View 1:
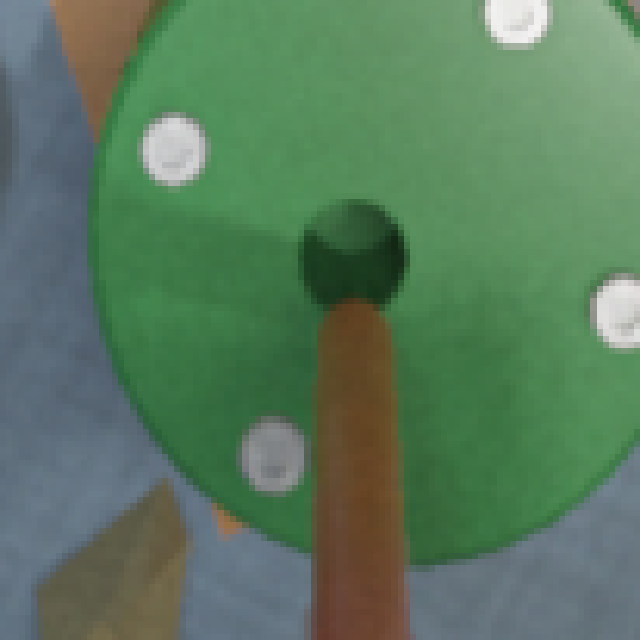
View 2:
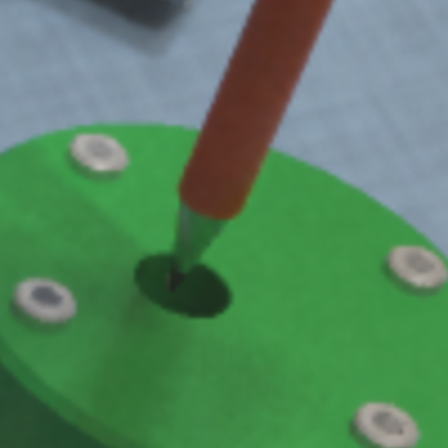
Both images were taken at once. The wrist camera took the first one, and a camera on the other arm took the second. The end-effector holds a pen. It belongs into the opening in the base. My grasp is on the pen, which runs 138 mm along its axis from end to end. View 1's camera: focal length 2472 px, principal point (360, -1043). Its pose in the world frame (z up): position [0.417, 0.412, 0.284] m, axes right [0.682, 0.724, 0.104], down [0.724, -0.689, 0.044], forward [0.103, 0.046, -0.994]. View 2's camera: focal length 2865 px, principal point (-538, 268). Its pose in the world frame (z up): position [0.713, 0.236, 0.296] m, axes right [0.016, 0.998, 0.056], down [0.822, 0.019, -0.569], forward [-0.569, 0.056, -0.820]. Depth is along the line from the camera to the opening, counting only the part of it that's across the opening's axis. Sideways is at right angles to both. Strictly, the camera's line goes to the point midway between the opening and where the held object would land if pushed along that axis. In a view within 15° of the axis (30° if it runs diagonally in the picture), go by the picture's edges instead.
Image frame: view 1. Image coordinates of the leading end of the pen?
(353, 300)
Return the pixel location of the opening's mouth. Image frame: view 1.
(353, 259)
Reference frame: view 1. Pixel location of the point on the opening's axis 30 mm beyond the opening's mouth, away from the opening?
(355, 359)
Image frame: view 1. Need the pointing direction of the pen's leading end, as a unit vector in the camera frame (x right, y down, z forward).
[-0.01, 0.22, 0.98]
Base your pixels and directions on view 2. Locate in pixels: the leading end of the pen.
(170, 289)
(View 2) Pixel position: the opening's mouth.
(182, 283)
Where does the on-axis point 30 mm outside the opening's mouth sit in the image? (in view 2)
(277, 64)
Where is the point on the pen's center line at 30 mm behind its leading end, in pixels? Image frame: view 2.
(265, 68)
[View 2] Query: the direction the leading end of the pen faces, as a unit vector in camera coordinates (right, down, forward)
[-0.16, 0.75, 0.64]
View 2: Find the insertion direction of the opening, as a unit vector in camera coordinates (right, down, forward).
[-0.16, 0.75, 0.64]
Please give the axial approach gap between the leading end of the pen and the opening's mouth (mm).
1 mm
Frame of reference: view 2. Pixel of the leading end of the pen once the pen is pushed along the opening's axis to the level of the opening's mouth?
(167, 297)
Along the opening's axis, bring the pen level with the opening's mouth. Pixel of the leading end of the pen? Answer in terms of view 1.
(353, 297)
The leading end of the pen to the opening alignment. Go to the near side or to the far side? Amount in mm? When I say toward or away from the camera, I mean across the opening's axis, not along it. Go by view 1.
Near side, 4 mm
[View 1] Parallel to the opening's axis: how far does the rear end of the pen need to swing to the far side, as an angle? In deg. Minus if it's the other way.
0
